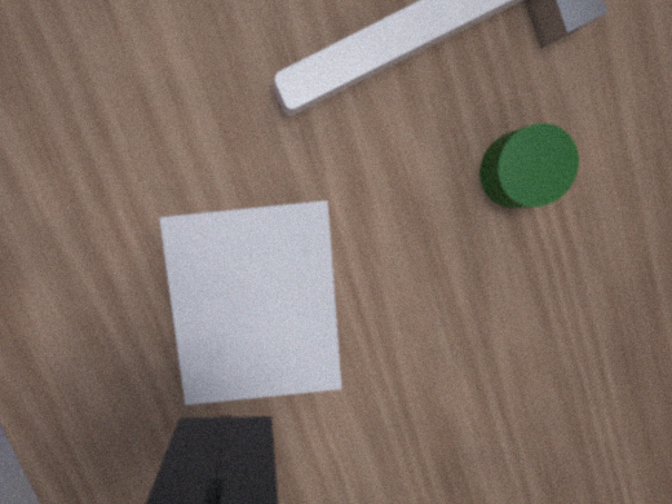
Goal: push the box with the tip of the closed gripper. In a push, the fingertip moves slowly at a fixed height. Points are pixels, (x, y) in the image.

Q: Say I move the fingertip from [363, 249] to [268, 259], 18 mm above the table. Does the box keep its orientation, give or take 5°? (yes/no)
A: no
